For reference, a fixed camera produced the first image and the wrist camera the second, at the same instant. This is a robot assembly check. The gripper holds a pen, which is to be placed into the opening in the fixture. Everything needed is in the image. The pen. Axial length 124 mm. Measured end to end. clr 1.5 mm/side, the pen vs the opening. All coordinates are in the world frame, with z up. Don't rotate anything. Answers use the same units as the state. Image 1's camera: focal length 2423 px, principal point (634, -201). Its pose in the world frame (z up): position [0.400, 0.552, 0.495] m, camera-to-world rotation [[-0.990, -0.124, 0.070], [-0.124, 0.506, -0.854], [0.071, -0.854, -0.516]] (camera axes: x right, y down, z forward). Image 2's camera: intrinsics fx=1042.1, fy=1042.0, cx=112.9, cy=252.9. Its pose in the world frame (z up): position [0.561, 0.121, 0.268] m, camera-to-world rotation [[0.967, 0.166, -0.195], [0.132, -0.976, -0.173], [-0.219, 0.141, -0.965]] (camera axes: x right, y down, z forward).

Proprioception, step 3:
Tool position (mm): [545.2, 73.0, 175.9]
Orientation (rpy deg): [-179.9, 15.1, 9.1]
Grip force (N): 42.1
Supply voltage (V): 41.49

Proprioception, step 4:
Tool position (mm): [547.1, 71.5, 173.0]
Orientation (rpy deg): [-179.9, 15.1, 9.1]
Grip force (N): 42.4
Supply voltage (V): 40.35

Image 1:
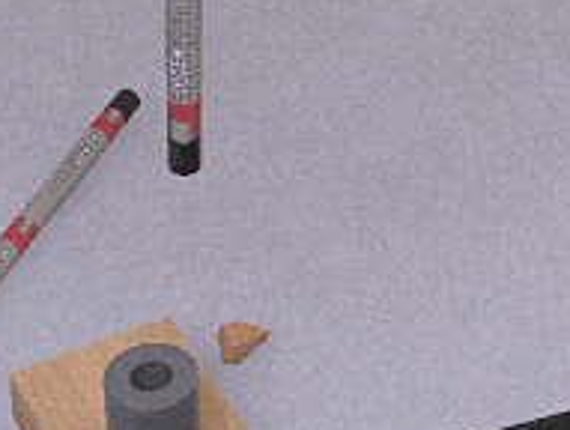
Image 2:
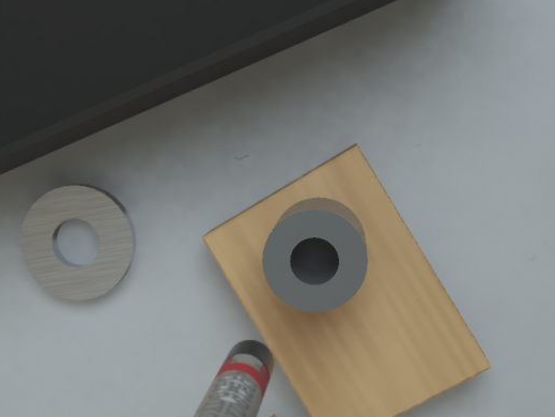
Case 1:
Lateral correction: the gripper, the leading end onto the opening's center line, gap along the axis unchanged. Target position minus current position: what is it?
[8.0, 10.8, 0.0]

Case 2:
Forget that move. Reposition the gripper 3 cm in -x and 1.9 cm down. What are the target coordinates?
[517.1, 71.5, 154.0]
